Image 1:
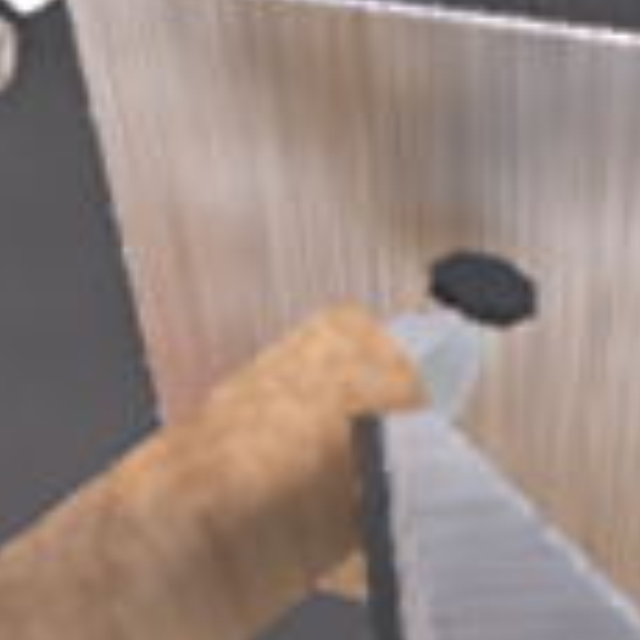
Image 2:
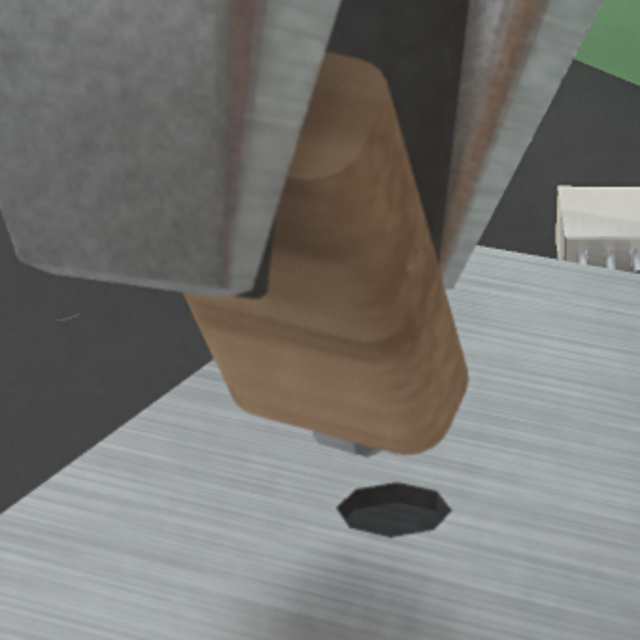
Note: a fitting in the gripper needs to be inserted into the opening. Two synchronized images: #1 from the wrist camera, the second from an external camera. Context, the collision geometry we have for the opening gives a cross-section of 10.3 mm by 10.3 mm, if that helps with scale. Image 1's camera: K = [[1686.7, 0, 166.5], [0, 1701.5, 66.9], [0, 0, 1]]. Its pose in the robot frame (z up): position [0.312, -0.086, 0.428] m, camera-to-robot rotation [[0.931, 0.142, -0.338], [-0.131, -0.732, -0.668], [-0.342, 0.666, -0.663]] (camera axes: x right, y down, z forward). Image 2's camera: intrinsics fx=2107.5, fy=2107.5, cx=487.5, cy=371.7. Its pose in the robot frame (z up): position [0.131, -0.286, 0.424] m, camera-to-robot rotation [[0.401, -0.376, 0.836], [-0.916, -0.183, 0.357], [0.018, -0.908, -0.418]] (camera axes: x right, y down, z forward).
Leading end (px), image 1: (465, 333)
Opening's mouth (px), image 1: (482, 290)
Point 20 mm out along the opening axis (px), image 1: (430, 469)
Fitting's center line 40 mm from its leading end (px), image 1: (101, 618)
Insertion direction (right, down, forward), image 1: [0.34, -0.67, 0.66]
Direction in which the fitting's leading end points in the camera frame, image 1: [0.79, -0.53, 0.31]
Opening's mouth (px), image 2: (394, 509)
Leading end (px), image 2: (368, 433)
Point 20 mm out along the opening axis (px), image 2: (394, 315)
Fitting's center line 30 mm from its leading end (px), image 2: (298, 249)
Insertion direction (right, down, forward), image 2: [-0.02, 0.91, 0.42]
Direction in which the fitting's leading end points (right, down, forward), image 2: [0.14, 0.53, 0.84]
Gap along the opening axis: 7.3 mm
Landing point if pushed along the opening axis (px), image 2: (368, 502)
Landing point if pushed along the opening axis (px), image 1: (483, 270)
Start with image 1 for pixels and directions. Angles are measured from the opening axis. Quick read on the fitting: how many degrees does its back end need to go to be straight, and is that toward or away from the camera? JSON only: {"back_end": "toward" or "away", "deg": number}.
{"back_end": "toward", "deg": 12}
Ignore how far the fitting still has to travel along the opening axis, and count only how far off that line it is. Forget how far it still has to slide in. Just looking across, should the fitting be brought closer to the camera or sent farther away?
farther away
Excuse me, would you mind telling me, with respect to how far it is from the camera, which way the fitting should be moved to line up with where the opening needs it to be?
Farther from the camera
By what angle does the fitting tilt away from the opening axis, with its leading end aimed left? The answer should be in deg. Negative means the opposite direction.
-32
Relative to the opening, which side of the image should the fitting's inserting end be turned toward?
Left
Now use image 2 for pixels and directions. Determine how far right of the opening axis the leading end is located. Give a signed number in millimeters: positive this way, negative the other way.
-2.4
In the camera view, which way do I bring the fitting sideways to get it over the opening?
To the right
